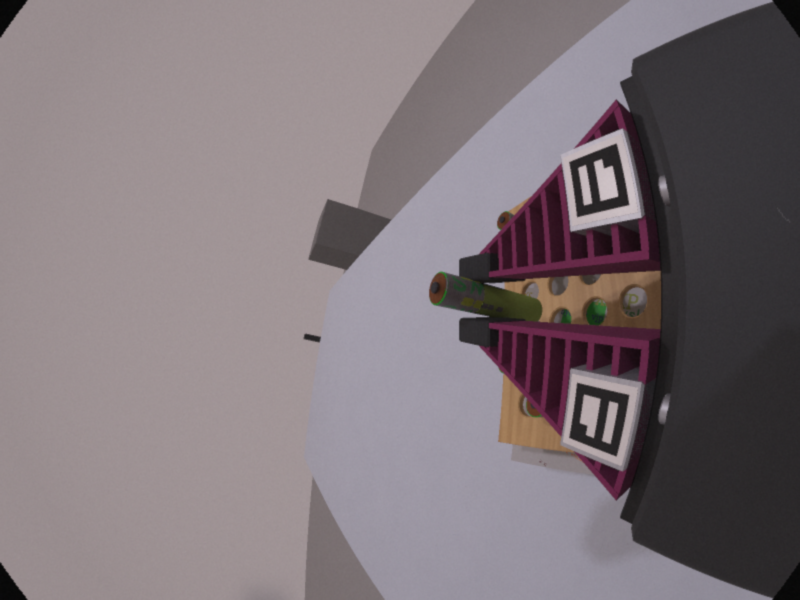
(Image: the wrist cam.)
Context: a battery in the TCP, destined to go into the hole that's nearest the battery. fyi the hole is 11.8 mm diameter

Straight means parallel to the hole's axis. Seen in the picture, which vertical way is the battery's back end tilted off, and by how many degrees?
Down, 3°
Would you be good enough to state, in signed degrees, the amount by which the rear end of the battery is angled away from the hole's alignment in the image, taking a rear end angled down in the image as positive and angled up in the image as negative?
+3°
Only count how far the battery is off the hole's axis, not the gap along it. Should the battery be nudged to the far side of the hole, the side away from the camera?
Yes
